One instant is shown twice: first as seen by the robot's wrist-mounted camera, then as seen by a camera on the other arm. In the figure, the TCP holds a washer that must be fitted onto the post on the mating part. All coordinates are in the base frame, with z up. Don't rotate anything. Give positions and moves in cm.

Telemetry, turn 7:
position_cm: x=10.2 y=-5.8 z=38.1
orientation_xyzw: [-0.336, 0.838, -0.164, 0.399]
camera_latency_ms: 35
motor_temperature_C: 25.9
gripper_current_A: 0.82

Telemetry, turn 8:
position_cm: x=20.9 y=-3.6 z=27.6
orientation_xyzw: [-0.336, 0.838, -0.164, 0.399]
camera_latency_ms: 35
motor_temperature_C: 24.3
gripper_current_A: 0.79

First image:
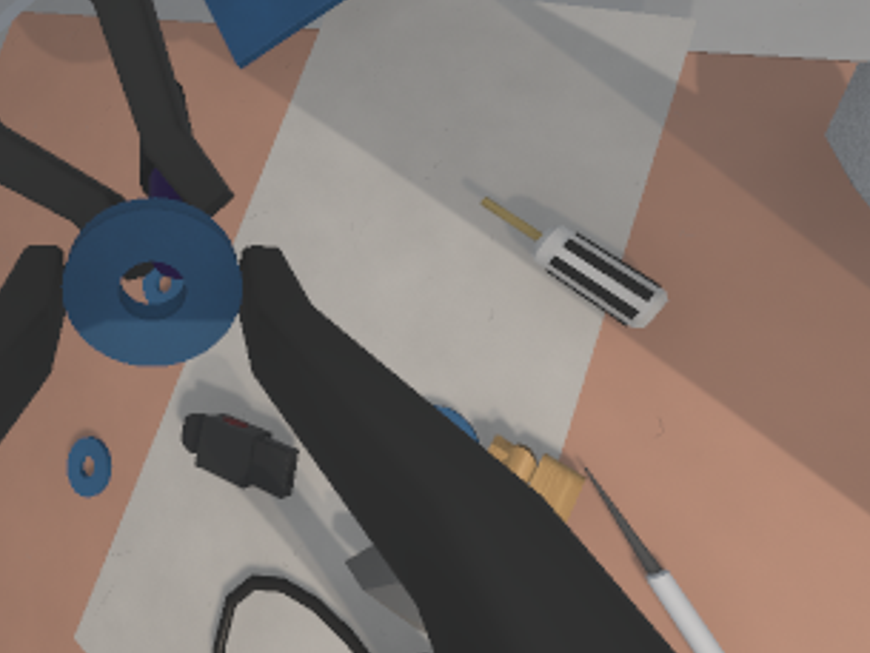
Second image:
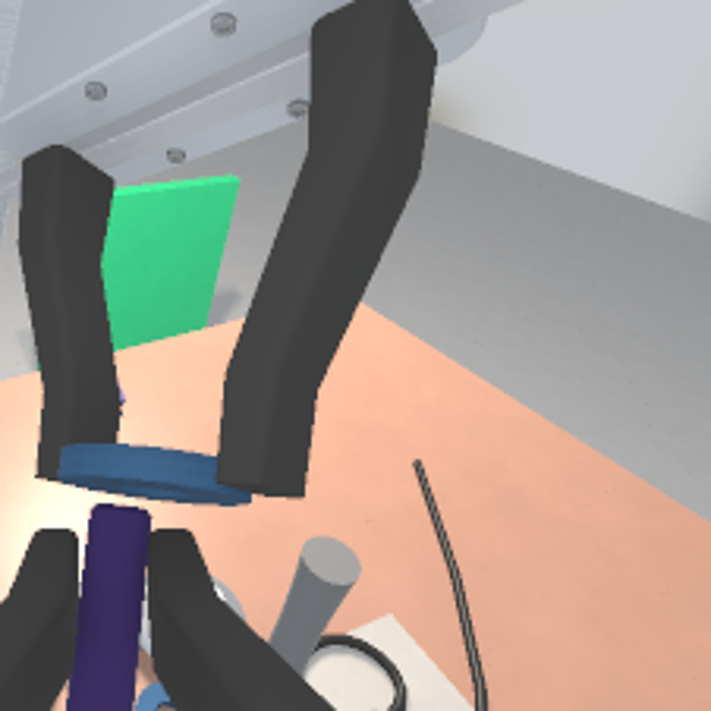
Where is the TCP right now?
x=20.9 y=-3.6 z=27.6

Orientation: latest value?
[-0.336, 0.838, -0.164, 0.399]

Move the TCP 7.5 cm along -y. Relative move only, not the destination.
x=0.0 y=-7.5 z=0.0

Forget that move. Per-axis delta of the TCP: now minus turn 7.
x=10.7 y=2.2 z=-10.5
